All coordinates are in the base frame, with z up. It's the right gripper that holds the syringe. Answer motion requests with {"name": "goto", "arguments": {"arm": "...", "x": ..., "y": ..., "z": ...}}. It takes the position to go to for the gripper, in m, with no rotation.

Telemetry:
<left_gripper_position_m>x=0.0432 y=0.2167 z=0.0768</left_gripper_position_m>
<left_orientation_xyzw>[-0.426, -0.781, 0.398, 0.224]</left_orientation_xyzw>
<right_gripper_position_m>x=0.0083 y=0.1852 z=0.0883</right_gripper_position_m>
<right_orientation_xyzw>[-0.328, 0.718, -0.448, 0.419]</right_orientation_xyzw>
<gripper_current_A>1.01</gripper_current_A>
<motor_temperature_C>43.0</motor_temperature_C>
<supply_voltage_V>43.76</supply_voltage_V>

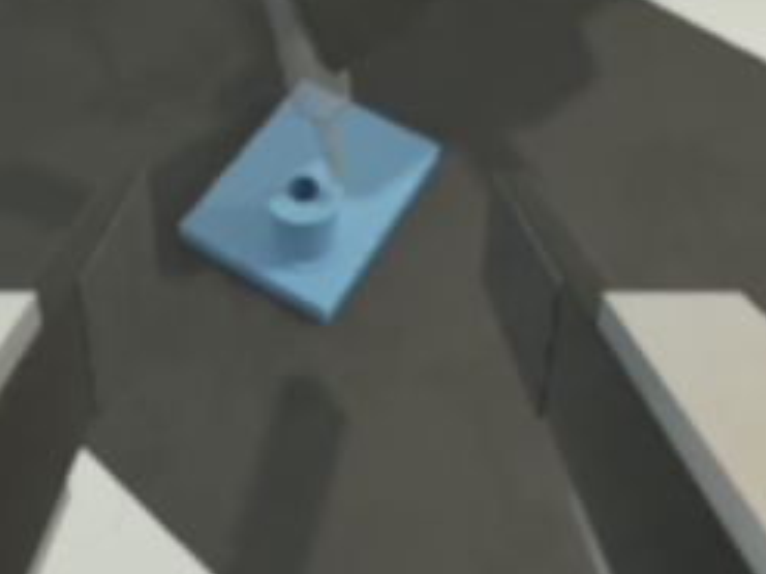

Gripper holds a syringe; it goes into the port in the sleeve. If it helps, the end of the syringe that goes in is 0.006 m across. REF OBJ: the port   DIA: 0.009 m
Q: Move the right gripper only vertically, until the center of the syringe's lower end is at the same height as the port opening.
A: {"name": "goto", "arguments": {"arm": "right", "x": 0.0083, "y": 0.1852, "z": 0.0809}}
